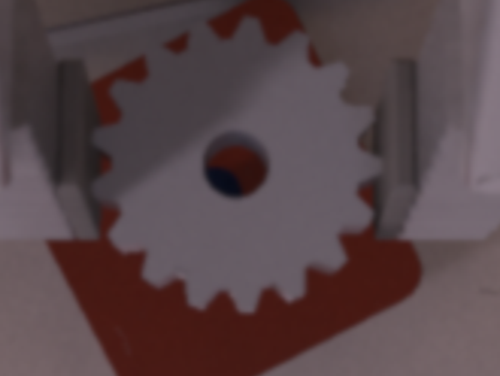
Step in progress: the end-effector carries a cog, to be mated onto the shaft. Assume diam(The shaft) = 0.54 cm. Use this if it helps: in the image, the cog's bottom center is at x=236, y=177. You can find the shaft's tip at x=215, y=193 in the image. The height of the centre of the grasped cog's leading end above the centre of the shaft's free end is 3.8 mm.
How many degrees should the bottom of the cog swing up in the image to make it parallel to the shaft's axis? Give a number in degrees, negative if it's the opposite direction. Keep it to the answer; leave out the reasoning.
+2
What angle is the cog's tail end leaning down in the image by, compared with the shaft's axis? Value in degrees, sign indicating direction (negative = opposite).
-2
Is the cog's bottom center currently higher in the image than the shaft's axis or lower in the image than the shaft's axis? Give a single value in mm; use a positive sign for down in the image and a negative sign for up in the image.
-1
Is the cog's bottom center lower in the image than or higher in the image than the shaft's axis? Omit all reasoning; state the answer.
Higher
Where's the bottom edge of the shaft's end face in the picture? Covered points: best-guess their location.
x=215, y=220
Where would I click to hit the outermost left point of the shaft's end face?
x=189, y=193
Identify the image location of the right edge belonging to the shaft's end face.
x=242, y=193
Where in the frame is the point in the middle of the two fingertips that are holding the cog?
x=237, y=180
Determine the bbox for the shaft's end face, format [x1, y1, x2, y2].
[189, 166, 242, 219]
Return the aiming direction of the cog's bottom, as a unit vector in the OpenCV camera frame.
[0.00, -0.05, 1.00]
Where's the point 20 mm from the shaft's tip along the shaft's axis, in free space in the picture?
x=217, y=179
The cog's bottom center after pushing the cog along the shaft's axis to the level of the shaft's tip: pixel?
x=235, y=179
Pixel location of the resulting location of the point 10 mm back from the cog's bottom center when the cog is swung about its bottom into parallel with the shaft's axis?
x=238, y=169
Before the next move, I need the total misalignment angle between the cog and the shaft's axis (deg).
3°
